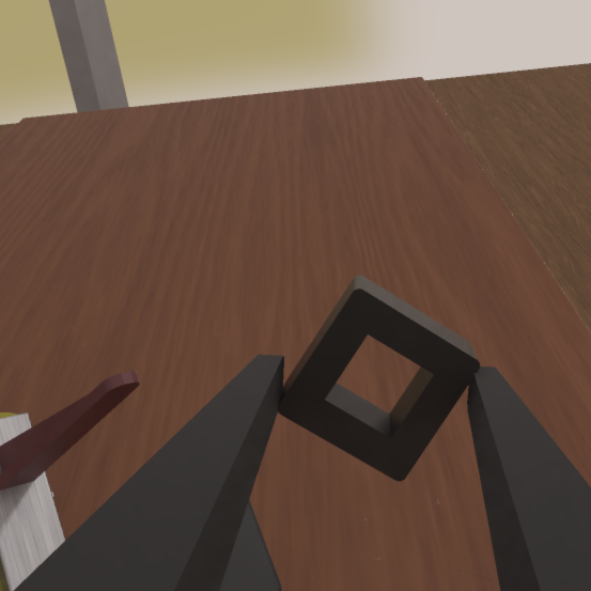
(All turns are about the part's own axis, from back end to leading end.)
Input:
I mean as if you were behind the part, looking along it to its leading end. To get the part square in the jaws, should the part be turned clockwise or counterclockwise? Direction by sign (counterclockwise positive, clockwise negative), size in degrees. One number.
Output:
29
